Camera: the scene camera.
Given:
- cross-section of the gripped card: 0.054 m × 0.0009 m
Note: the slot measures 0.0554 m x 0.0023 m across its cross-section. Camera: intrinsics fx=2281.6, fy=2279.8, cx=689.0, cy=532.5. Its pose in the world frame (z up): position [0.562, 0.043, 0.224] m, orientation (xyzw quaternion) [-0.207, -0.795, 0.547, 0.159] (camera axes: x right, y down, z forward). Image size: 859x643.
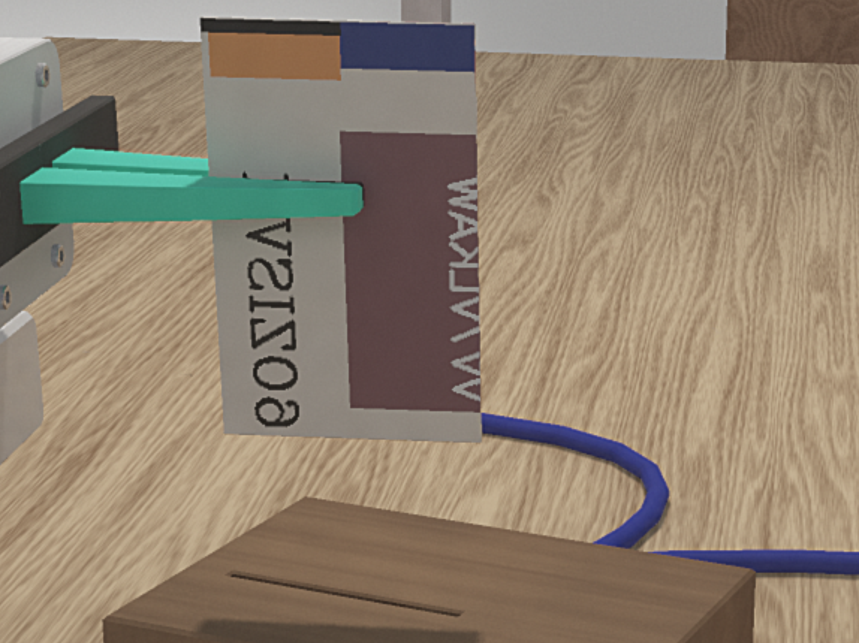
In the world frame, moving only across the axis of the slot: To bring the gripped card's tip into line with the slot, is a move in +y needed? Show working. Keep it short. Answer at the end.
Move right ≈ -3.0 mm, along [-0.93, 0.37, 0.00]
Move away from the camera ≈ 1.7 mm, along [-0.37, -0.93, 0.00]
y: -3.0 × 0.37 + 1.7 × -0.93 = -2.7 mm
Answer: no
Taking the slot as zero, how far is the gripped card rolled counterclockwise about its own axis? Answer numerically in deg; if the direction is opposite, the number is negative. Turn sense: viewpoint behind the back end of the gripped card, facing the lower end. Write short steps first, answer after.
Across its lower end, its midline runs from (231, 434) to (474, 442)
Matched to the slot, that would run from (245, 422) to (463, 454)
So it's rolled about 18° counterclockwise
Answer: 18
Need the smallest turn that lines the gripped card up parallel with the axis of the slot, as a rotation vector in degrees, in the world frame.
[0, -1, 0]
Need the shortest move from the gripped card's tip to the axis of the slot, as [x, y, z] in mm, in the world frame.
[2.2, -2.7, 0.0]
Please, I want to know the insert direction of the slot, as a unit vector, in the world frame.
[0.00, 0.00, -1.00]
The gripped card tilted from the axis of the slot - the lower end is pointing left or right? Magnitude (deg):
1 degree right
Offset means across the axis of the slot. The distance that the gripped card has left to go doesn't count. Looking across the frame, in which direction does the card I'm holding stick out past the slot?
To the right.
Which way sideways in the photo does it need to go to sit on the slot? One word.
left
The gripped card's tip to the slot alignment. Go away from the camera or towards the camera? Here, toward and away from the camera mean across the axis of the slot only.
away
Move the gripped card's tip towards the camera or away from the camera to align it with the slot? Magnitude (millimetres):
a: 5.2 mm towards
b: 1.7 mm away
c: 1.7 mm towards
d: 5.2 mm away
b
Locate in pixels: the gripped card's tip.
(352, 438)
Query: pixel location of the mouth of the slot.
(342, 593)
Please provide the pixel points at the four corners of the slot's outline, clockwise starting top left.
(228, 575), (233, 571), (461, 611), (456, 615)
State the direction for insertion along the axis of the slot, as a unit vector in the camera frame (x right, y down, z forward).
[-0.03, 0.94, 0.35]
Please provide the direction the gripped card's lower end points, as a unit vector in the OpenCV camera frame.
[-0.02, 0.93, 0.36]
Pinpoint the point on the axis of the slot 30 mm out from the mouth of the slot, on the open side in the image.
(338, 460)
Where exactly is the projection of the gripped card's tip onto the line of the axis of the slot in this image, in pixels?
(338, 436)
